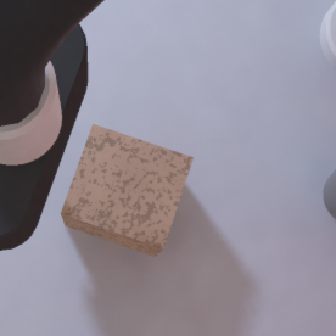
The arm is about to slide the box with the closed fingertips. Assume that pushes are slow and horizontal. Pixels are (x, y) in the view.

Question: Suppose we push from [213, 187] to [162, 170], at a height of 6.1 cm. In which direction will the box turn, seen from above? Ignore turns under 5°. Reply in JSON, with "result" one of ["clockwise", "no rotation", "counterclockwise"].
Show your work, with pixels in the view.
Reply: In the view, it goes mostly left.
The center of mass is at [125, 193]. Projected to the push's height, it's at [126, 189].
The push's line passes above the center of mass.
Pushing left, above the center of mass, turns it counterclockwise.
Answer: {"result": "counterclockwise"}
